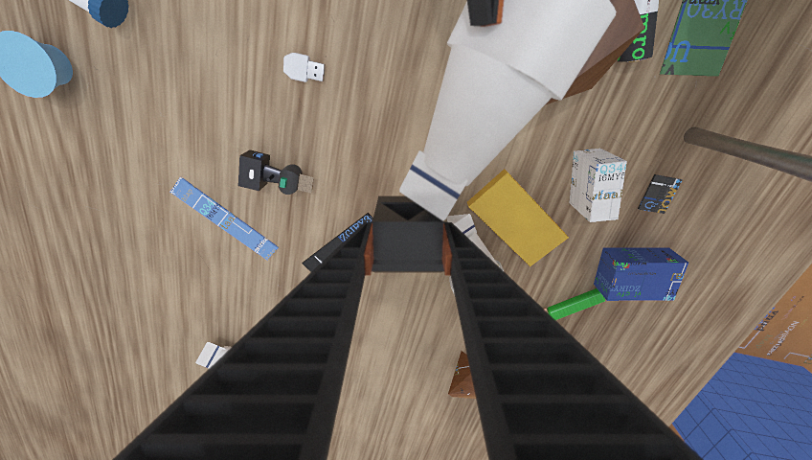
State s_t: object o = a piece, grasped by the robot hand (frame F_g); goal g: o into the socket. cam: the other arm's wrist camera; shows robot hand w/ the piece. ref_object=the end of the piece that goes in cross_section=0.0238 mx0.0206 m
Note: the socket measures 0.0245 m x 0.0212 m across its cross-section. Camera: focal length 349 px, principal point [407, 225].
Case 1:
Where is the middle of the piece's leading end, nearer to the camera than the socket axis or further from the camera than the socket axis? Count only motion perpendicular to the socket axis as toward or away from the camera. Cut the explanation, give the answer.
nearer
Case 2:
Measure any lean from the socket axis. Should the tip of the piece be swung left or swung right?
It should be swung right.
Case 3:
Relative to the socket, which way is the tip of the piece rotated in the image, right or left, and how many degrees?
Left, 26 degrees
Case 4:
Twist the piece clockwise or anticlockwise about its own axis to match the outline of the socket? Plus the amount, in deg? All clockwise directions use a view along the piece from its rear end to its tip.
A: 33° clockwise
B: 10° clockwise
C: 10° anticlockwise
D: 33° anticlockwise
A
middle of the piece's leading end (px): [426, 204]
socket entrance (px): [407, 207]
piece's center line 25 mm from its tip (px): [455, 153]
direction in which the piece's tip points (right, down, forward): [-0.45, 0.82, 0.36]
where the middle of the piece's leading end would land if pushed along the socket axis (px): [426, 211]
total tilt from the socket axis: 26°
